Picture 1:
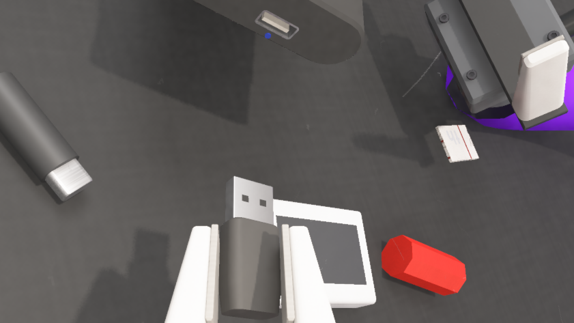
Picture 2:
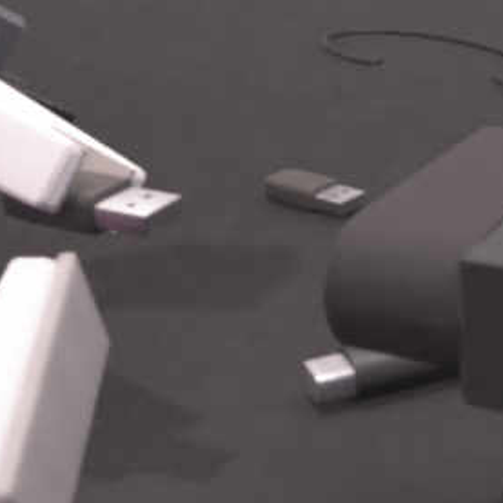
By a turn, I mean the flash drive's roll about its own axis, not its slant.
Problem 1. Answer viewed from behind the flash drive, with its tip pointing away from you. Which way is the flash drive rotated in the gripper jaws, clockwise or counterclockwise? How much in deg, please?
31° clockwise
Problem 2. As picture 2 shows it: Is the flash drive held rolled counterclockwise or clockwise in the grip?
Counterclockwise
